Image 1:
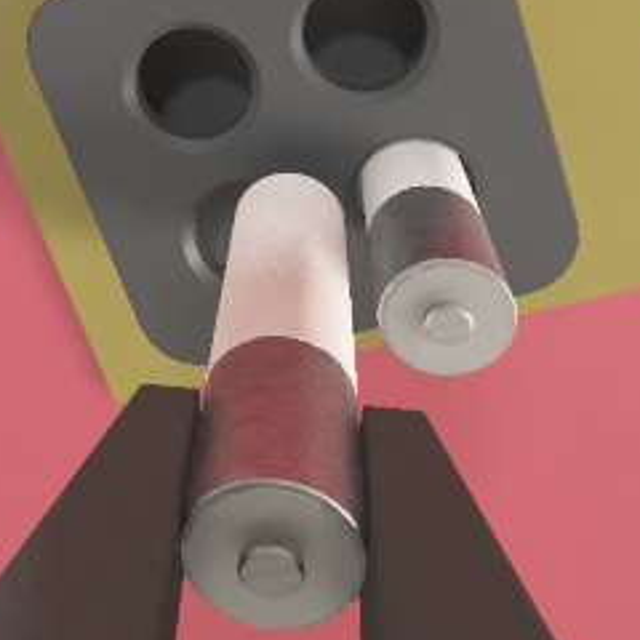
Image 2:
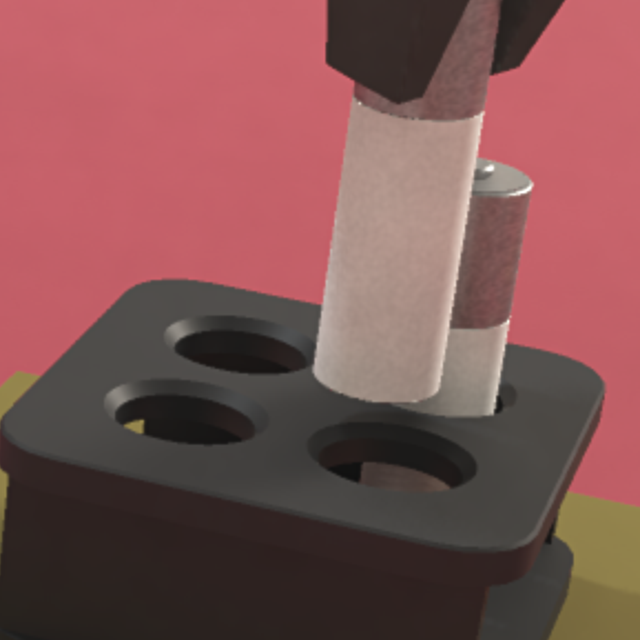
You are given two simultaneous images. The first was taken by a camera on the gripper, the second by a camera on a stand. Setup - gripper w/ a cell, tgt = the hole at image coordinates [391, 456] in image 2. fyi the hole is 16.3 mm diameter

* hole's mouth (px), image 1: (249, 241)
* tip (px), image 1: (289, 221)
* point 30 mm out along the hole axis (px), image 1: (228, 390)
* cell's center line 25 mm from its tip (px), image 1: (283, 343)
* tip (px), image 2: (375, 381)
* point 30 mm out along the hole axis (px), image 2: (431, 203)
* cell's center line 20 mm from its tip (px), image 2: (400, 215)
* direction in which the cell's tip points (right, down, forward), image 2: [-0.06, 0.92, 0.39]
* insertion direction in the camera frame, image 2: [-0.06, 0.92, 0.39]
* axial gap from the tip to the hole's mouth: 5.4 mm
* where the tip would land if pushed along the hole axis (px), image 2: (368, 424)
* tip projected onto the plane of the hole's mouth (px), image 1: (290, 201)

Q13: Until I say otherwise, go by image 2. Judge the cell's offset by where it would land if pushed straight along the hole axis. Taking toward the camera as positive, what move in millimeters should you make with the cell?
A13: 8.2 mm

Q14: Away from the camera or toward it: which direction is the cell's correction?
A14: Toward the camera.

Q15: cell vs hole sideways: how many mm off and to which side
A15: 3.0 mm, left

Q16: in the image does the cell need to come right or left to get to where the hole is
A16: right

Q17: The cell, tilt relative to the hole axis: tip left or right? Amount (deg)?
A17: 0 degrees

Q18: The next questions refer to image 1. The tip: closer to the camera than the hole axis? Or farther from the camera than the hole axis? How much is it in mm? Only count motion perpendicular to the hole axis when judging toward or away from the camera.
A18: 7.0 mm closer

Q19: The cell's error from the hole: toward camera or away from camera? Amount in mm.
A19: Toward camera, 7.0 mm.
